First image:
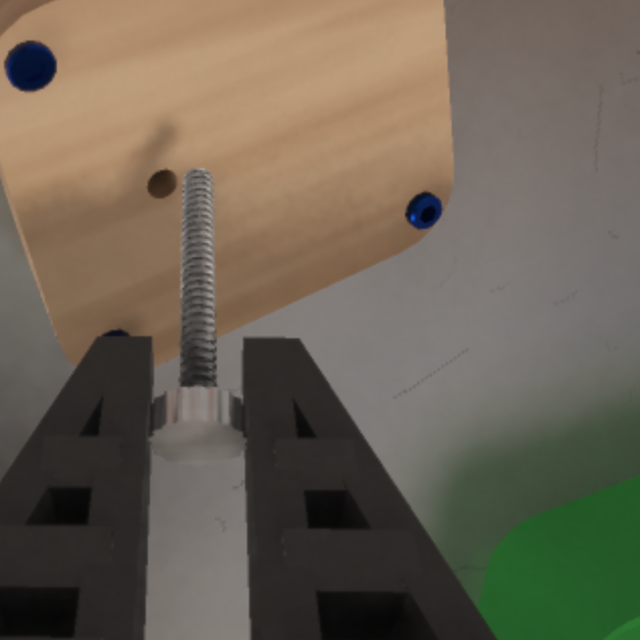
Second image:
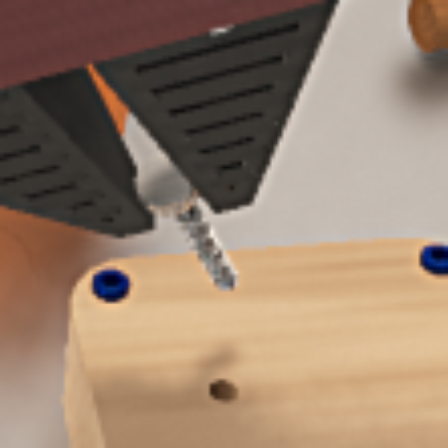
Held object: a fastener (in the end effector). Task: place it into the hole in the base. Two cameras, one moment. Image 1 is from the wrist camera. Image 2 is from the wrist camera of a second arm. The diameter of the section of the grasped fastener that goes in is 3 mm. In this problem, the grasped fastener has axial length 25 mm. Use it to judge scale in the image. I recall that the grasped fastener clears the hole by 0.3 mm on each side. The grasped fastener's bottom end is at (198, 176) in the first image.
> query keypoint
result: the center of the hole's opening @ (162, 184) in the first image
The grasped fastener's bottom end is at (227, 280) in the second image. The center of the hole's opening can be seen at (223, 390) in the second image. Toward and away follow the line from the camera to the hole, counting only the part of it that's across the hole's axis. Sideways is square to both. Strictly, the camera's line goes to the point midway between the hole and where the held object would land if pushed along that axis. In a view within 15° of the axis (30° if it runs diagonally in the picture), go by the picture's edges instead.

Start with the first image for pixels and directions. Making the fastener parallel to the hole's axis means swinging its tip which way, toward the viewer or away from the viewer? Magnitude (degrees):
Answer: 5° away
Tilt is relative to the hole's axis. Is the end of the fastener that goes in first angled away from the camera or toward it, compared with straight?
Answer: toward
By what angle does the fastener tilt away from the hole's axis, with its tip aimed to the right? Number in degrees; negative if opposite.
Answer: 29
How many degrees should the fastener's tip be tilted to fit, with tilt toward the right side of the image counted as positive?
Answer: -29°
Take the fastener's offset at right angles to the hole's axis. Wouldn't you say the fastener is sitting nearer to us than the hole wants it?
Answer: Yes
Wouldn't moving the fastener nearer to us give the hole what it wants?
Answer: No
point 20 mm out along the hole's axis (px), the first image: (242, 293)
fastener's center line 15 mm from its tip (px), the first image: (197, 318)
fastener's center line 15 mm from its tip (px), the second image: (191, 221)
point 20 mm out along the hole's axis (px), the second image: (241, 266)
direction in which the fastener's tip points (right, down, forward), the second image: [0.30, 0.53, 0.79]
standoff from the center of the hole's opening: 11.2 mm
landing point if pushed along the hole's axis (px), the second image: (217, 348)
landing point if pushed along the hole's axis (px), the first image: (157, 127)
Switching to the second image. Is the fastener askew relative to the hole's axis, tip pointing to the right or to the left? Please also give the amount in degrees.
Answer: 19° right
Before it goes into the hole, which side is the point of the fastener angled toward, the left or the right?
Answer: It's angled toward the right.
